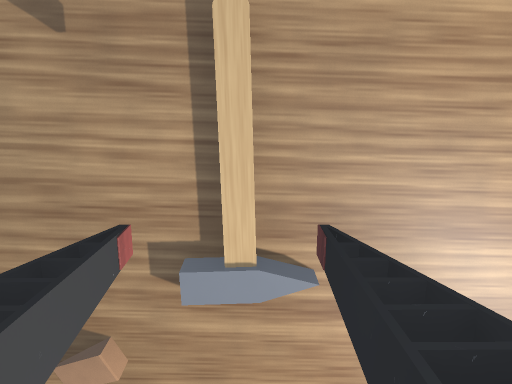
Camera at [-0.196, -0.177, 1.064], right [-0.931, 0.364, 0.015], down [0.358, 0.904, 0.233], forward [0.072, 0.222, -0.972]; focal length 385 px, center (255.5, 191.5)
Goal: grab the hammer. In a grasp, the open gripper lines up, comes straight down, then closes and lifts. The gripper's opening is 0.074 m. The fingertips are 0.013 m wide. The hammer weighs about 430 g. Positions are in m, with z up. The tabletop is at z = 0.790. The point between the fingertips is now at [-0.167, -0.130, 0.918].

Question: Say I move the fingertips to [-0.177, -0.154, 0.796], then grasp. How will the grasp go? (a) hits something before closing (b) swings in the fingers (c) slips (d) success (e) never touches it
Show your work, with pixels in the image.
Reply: Open fingertips: [183, 141] and [290, 142]
Their height above the table: 0.006 m
Way in: clear.
The fingers overlap it by 0.013 m from their tips.
Width at the pads: 0.022 m
Once gripped, the pads press on it head-on.
Weight: about 430 g
Center of mass: [236, 265], 0.090 m horizontally from the middle of where it's gripped
That's more twist than the pads can resist.
Answer: b

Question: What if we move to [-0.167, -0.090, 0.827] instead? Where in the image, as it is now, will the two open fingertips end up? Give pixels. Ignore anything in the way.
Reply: [200, 244] and [313, 244]

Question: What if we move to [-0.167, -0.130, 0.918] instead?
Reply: [133, 238] and [318, 238]

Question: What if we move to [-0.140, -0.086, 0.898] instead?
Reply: [134, 324] and [287, 324]

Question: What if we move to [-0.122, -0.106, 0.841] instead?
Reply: [119, 254] and [239, 254]
